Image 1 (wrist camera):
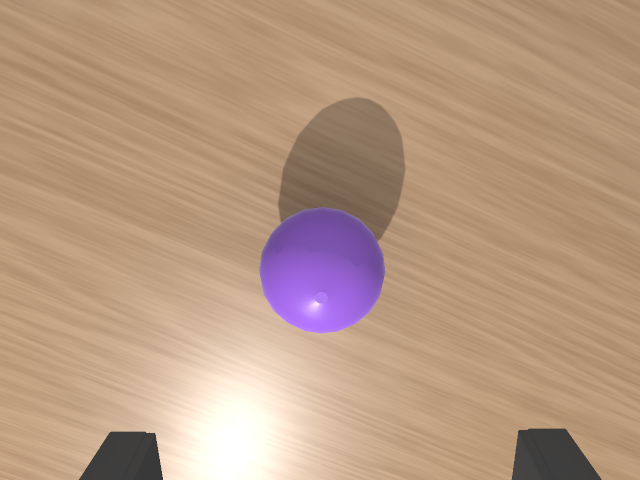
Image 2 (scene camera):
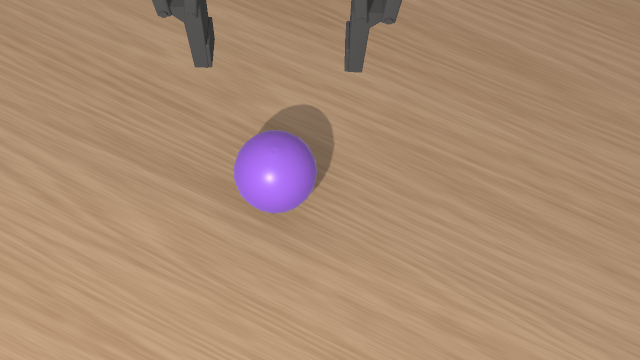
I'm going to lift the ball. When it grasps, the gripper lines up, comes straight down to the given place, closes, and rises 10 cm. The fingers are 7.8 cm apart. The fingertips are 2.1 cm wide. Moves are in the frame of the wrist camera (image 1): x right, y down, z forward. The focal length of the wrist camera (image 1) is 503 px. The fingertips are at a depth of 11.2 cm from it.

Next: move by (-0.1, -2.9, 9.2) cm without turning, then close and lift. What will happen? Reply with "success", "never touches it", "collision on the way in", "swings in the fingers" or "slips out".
never touches it

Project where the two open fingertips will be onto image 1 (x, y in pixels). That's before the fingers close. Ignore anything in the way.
(230, 296) and (422, 293)

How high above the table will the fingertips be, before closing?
6.2 cm

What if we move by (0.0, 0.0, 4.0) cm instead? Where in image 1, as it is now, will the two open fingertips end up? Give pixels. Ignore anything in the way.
(203, 409) and (461, 406)
